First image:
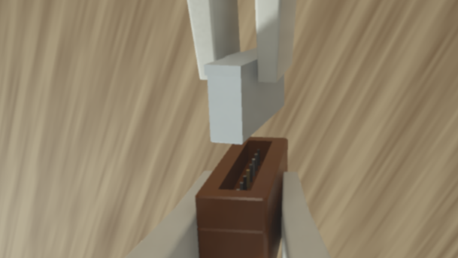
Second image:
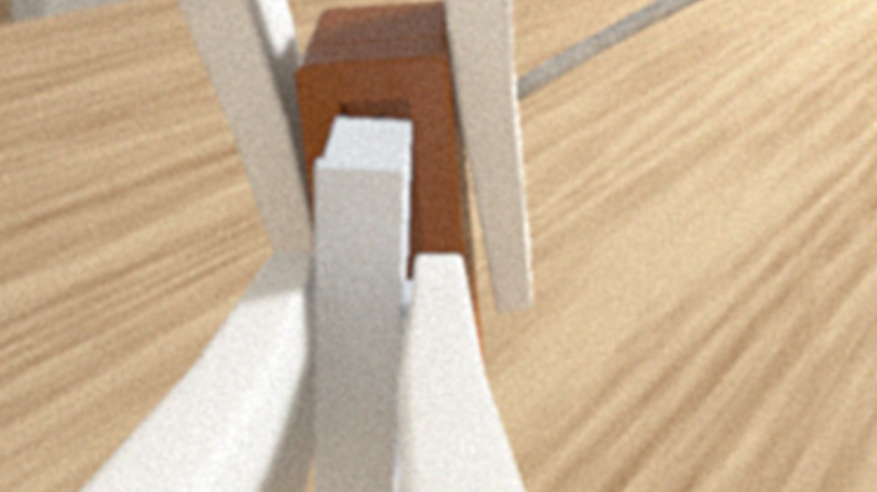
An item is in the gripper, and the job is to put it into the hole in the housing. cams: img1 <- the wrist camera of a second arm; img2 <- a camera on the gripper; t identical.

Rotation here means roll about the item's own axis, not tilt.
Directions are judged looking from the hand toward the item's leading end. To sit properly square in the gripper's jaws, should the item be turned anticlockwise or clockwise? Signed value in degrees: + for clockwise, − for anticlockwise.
-2
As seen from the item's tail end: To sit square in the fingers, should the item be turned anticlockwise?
Yes
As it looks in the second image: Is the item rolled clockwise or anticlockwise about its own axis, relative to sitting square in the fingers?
Clockwise
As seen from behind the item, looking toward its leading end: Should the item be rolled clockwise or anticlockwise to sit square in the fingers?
Anticlockwise
